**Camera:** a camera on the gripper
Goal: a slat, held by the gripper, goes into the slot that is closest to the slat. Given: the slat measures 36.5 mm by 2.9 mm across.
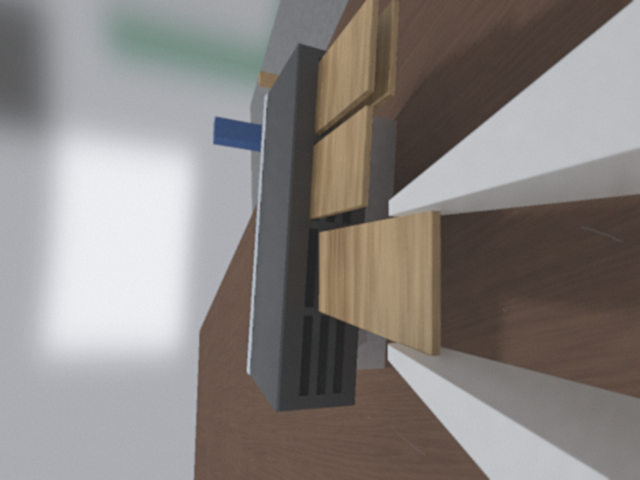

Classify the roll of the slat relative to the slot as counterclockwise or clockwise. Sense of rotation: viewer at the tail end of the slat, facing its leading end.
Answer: counterclockwise

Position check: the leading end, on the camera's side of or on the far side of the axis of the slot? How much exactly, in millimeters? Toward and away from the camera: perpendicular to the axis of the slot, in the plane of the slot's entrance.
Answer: 2 mm to the far side

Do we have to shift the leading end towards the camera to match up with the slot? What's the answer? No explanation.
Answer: yes

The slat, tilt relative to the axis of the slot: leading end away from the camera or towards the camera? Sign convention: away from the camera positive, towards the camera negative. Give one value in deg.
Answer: 2
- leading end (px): [322, 271]
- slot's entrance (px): [311, 267]
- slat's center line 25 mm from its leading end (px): [342, 273]
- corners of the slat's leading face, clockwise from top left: [319, 232], [325, 232], [324, 310], [319, 310]
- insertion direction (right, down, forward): [-0.35, 0.01, 0.93]
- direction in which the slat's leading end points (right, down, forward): [-0.31, 0.02, 0.95]
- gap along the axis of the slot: 9 mm
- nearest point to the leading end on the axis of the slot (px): [317, 268]
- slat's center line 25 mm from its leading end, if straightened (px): [345, 274]
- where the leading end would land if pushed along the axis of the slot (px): [315, 270]
